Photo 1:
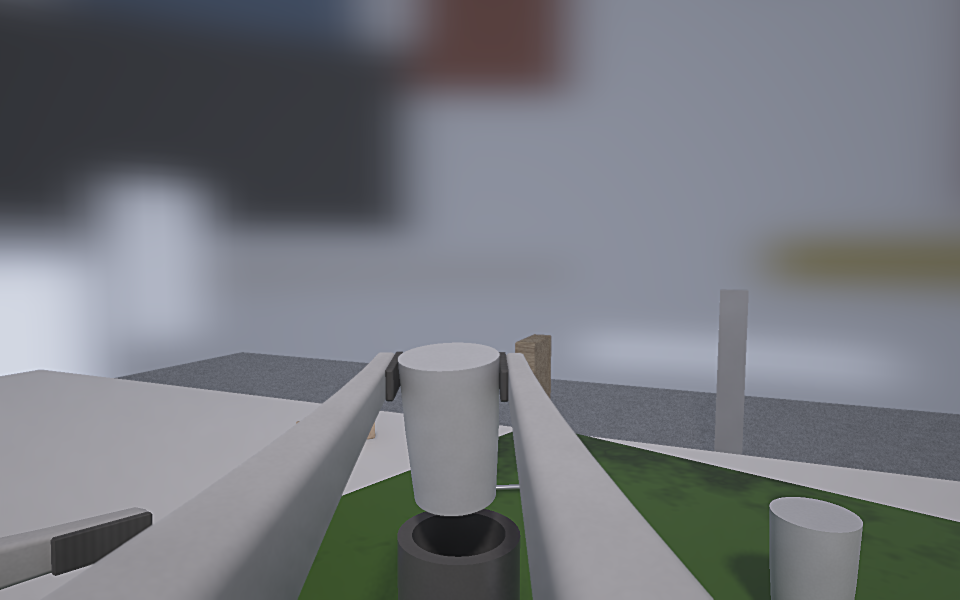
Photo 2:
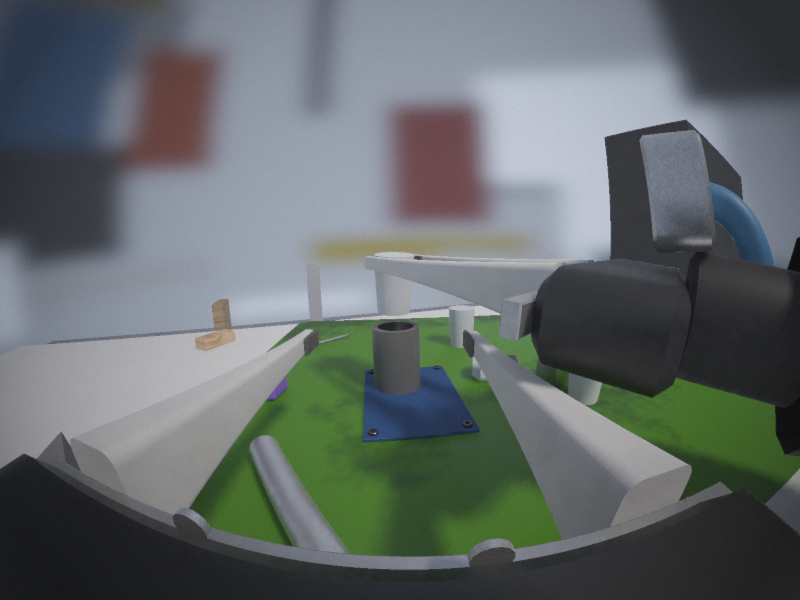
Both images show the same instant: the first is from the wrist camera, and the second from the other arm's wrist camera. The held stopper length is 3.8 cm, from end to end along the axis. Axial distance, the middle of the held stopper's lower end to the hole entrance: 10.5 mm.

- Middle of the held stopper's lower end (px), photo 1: (455, 493)
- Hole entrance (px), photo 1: (458, 532)
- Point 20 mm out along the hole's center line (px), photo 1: (459, 459)
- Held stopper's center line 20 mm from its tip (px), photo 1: (451, 422)
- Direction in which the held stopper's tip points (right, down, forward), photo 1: [0.04, 0.98, 0.19]
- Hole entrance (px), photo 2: (395, 326)
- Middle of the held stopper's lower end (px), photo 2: (393, 311)
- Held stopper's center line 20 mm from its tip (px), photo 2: (394, 281)
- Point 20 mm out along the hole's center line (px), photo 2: (394, 296)
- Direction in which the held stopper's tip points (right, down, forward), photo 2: [-0.02, 0.96, 0.28]
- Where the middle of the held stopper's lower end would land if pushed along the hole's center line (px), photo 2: (394, 326)
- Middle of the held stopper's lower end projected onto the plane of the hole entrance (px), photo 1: (455, 532)
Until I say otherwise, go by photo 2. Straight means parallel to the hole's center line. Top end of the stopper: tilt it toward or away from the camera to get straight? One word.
away
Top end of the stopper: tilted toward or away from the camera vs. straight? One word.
toward
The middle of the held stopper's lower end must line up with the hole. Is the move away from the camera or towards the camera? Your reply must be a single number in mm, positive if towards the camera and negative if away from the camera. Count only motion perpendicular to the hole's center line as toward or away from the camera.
-0.4
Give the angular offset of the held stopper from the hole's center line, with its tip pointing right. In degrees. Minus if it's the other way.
-2
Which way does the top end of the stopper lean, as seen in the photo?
Right
